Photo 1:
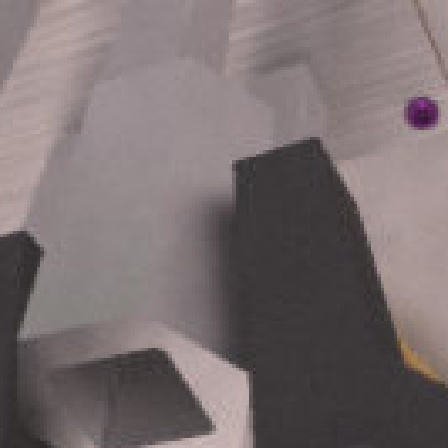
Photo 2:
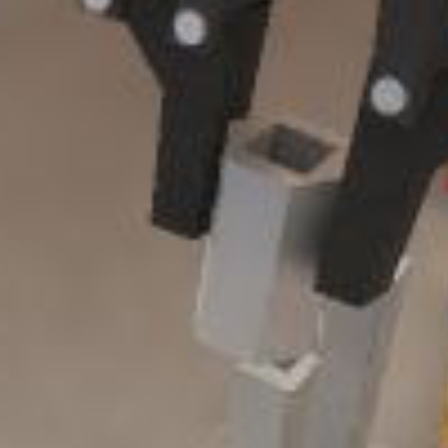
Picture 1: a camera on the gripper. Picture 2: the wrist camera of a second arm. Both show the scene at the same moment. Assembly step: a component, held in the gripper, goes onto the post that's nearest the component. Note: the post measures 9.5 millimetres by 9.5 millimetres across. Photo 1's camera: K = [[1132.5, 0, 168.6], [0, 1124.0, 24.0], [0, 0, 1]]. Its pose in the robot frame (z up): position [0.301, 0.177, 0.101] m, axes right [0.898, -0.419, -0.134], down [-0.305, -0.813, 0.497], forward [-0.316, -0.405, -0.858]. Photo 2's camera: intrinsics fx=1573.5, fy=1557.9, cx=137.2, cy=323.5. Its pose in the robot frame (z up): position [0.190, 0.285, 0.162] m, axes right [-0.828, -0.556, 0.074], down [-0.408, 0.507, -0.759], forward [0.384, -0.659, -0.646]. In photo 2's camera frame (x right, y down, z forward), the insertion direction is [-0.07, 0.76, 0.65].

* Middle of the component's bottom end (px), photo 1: (180, 135)
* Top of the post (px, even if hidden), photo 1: (148, 136)
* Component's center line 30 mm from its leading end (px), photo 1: (132, 389)
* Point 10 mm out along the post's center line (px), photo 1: (132, 199)
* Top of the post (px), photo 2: (280, 353)
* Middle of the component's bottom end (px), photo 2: (252, 327)
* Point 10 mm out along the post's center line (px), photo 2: (289, 302)
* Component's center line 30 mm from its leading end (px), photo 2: (288, 155)
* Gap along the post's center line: 3.5 mm
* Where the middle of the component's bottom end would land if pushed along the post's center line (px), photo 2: (249, 345)
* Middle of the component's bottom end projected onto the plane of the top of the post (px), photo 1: (184, 114)

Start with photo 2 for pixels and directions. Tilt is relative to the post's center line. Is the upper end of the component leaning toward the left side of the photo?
No

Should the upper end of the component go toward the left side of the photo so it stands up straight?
Yes

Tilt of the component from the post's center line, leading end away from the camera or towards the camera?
Towards

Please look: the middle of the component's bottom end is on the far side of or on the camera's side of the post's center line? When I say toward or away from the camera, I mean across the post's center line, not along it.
Far side

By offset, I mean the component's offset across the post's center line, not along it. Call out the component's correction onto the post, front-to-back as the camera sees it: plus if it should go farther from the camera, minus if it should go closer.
-0.8 mm

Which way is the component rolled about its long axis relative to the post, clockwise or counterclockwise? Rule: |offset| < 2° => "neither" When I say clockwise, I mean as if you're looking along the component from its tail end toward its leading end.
neither
